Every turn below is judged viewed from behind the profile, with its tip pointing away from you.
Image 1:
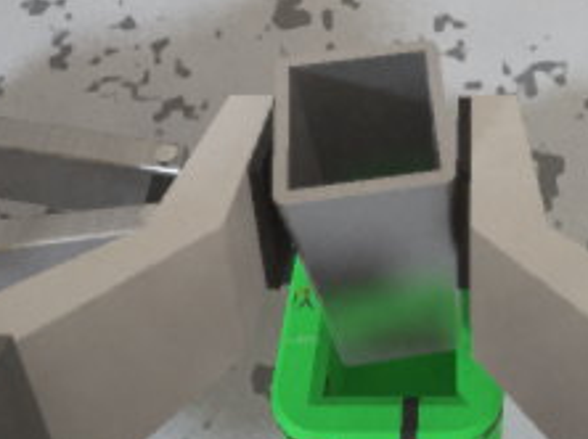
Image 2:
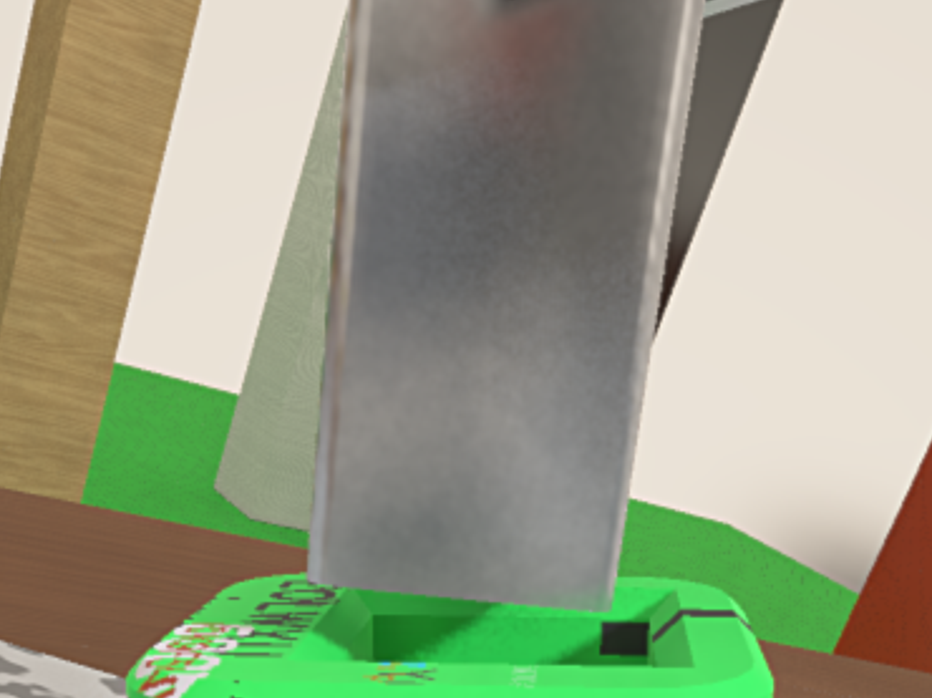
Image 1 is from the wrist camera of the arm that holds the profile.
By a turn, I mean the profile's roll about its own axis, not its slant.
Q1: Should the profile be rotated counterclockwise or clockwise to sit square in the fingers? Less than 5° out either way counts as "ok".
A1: Clockwise
